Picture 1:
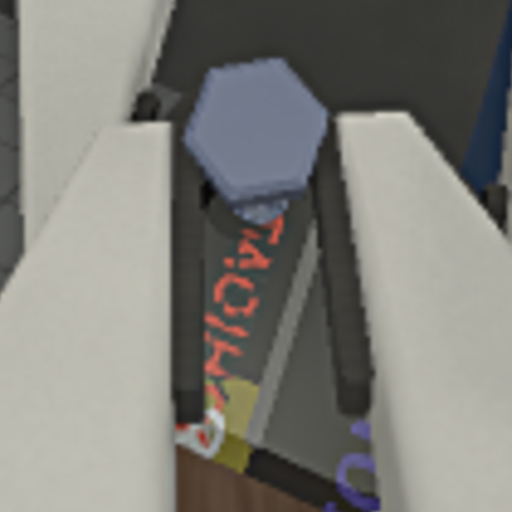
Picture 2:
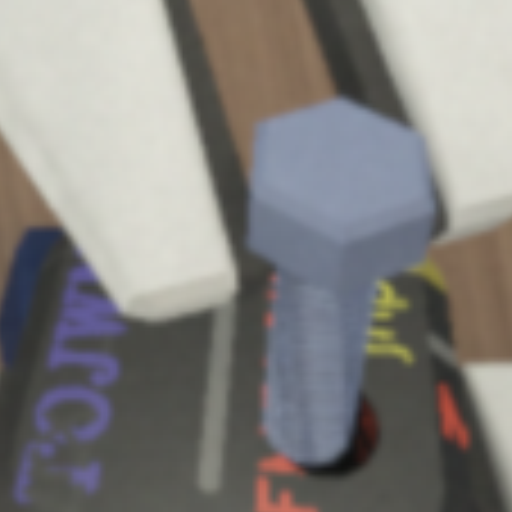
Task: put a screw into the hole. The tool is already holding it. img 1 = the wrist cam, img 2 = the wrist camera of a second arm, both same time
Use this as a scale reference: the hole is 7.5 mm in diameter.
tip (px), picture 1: (258, 190)
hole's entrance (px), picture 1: (242, 197)
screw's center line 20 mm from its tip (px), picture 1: (256, 139)
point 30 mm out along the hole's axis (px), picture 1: (247, 115)
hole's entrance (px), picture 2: (324, 425)
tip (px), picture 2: (306, 423)
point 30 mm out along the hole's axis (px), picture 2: (357, 92)
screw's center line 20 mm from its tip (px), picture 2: (334, 216)
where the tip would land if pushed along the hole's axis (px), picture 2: (305, 435)
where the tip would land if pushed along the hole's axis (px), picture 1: (258, 193)
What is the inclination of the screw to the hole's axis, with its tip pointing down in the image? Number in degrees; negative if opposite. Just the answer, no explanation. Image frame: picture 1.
0
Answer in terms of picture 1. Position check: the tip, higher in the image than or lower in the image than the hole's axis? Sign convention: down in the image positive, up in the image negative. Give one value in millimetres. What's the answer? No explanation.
-0.4
